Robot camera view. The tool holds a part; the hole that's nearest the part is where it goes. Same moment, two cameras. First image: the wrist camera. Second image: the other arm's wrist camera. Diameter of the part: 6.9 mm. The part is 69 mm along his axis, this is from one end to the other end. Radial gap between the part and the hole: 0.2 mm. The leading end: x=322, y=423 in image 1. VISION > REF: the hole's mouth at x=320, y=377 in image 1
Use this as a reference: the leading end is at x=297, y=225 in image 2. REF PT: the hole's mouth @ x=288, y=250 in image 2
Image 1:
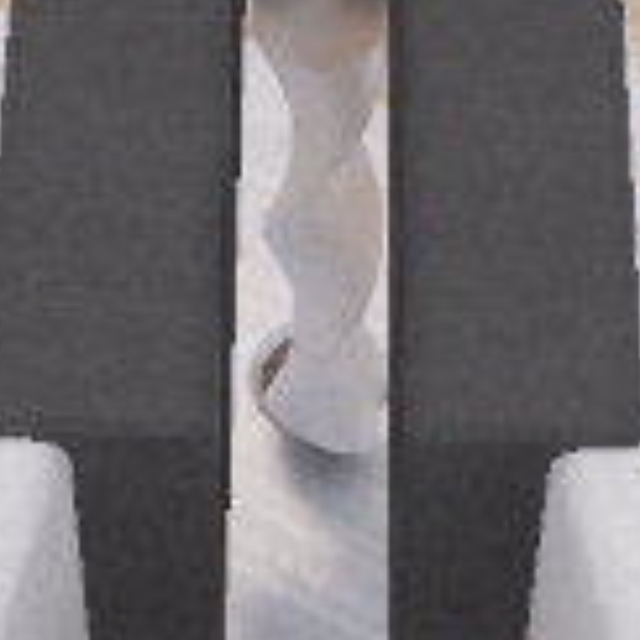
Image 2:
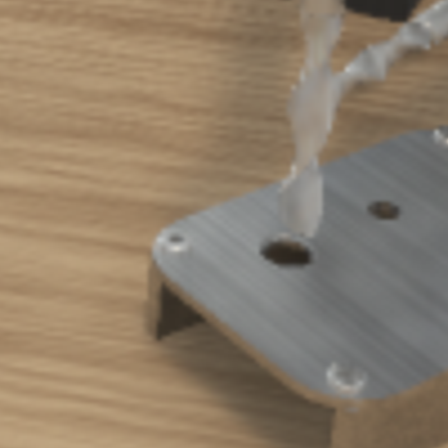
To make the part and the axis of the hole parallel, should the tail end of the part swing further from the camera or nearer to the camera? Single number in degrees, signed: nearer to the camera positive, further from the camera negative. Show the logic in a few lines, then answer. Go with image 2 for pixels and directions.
Leading end at x=297, y=225
30 mm back along its center line: x=316, y=56
If it were straight, that would be at x=317, y=51
The difference has a component of 4.3 px nearer to the camera
At about 3.35 px/mm, that's 4.3 / 3.35 = 1.3 mm
Its tail end leans asin(1.3 / 30) = 2° that way, so its leading end points further from the camera
So: -2
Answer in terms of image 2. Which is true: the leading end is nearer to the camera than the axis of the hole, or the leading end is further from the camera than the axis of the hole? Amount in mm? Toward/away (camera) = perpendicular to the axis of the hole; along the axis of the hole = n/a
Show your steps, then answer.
Image 2: leading end at x=297, y=225, hole at x=288, y=250
Image 1: leading end at x=322, y=423, hole at x=320, y=377
Let g be the gap along the axis, d the offset away from image 2's camera, and s the offset to the right in image 2
s ≈ 0.9 mm
In image 2 it looks 3.9 mm out along the axis: 0.82 g + 0.57 d = 3.9
In image 1 it looks -2.7 mm out along the axis: 0.5 g - 0.83 d - 0.23 s = -2.7
Solving: g = 1.9 mm, d = 4.1 mm
So: further, 4.1 mm
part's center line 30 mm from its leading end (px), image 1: x=320, y=118
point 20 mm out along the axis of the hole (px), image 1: x=322, y=195
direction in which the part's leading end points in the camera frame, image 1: [0.01, 0.67, 0.74]
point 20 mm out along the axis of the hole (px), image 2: x=301, y=136
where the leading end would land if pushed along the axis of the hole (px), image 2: x=296, y=235
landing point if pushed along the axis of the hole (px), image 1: x=322, y=438
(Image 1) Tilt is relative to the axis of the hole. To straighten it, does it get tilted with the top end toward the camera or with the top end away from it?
Top toward
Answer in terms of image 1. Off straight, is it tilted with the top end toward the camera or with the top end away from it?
Top away
